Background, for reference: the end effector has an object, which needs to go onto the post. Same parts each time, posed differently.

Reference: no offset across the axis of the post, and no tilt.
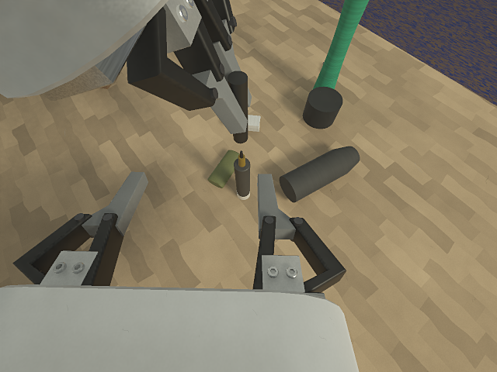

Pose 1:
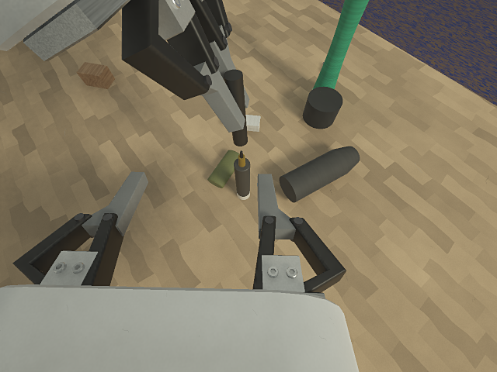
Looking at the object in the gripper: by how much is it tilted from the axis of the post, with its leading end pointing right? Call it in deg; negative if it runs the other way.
+2
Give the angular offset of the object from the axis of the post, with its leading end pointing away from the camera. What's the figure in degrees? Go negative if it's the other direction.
-8
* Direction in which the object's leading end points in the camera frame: [0.06, 0.56, 0.83]

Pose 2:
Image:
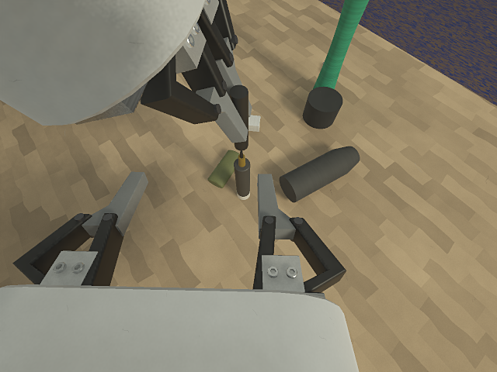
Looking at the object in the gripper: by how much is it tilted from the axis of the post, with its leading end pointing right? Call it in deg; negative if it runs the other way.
0
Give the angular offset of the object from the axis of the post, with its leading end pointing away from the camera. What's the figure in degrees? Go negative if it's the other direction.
0
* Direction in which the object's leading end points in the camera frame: [0.01, 0.44, 0.90]

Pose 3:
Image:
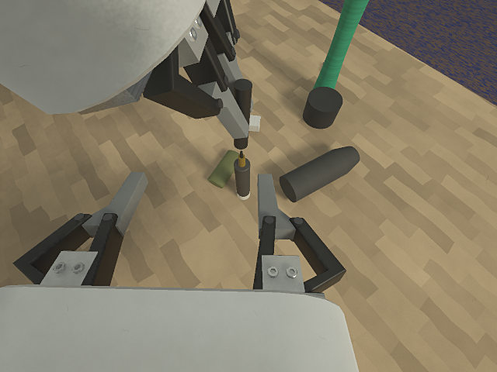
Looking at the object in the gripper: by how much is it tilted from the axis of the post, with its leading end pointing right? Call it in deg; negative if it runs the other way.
-3
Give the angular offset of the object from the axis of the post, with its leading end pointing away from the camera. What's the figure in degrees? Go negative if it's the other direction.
-5
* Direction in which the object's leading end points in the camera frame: [-0.04, 0.51, 0.86]

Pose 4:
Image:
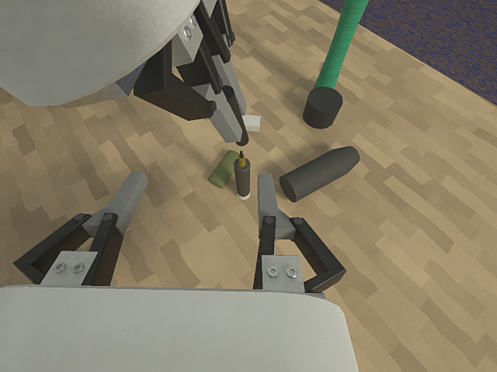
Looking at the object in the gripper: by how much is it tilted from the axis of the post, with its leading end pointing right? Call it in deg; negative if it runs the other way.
+10
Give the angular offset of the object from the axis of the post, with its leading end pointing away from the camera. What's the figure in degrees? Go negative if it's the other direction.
+5
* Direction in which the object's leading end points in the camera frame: [0.18, 0.34, 0.92]

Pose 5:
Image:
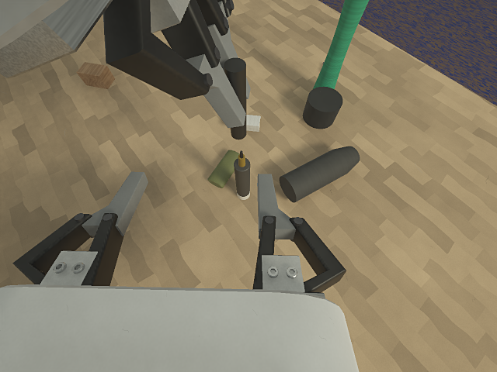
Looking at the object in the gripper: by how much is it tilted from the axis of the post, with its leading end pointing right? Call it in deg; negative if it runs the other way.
0
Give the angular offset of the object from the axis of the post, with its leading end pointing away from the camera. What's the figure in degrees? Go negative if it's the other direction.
-1
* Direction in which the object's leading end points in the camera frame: [0.01, 0.45, 0.89]

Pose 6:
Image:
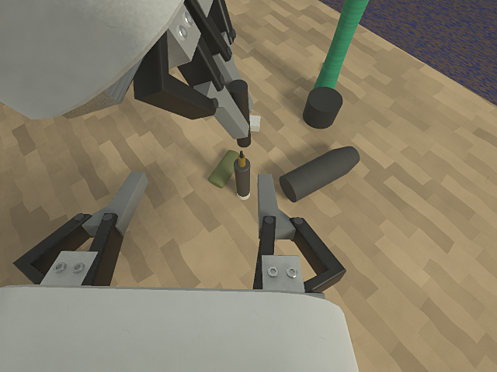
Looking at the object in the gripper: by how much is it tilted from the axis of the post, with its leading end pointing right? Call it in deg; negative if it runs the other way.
+3
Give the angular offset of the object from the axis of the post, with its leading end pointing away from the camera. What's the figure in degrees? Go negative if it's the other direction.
0
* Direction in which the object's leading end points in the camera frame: [0.06, 0.44, 0.90]

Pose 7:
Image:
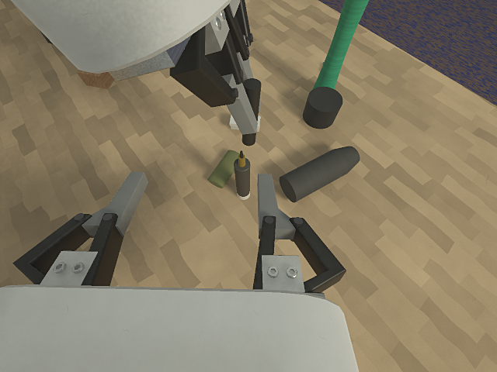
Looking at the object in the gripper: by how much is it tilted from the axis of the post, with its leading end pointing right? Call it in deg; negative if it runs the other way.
-3
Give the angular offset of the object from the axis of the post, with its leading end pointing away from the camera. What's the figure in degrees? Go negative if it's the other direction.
-5
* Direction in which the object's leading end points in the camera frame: [-0.03, 0.51, 0.86]
